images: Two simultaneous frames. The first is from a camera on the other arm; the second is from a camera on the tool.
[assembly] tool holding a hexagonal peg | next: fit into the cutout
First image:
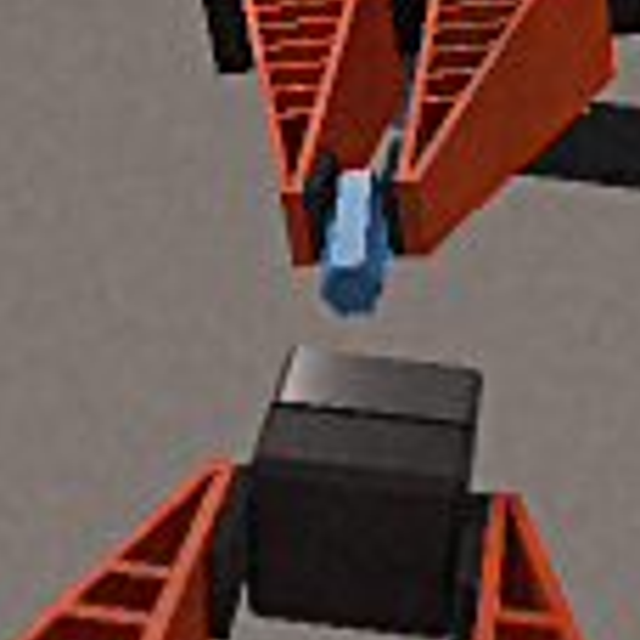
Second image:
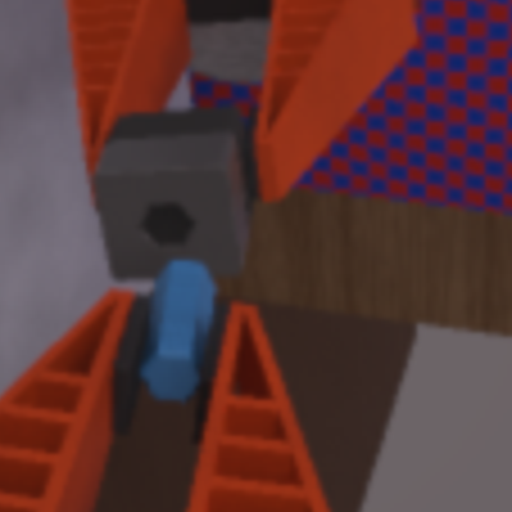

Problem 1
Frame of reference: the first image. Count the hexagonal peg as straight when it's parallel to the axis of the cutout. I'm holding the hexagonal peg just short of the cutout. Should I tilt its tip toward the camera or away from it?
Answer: Toward the camera.
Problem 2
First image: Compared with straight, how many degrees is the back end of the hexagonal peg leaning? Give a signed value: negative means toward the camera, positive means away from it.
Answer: -4°
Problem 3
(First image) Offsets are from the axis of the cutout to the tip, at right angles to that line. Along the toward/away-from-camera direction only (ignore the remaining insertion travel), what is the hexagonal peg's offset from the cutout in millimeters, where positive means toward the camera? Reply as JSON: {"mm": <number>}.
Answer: {"mm": 3.5}
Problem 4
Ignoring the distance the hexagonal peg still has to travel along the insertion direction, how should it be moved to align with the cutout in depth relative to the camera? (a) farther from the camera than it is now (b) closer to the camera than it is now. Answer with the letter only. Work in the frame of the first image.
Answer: a
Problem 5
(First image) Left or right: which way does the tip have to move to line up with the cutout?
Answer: right
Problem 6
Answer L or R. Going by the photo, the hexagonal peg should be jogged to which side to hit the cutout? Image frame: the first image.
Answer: R
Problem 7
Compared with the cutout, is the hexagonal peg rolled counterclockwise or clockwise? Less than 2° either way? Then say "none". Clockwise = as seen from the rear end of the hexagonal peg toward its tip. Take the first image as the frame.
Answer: clockwise
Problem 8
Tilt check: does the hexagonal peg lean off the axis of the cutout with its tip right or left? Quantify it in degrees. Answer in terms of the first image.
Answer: right, 6°
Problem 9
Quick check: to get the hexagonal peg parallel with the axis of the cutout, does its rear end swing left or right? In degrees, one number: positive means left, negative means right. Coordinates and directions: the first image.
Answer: -6
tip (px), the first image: (350, 293)
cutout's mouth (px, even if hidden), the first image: (379, 435)
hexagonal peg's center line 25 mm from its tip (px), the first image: (360, 197)
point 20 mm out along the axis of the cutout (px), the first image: (398, 350)
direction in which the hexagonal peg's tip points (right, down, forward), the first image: [-0.03, 0.60, -0.80]
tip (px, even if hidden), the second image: (185, 281)
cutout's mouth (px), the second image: (167, 226)
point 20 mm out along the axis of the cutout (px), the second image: (147, 292)
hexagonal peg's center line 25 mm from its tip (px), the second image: (173, 371)
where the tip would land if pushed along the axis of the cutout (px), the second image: (206, 198)
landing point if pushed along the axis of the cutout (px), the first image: (321, 393)
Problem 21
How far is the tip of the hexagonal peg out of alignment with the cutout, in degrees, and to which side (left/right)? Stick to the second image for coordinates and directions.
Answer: 3 degrees, left
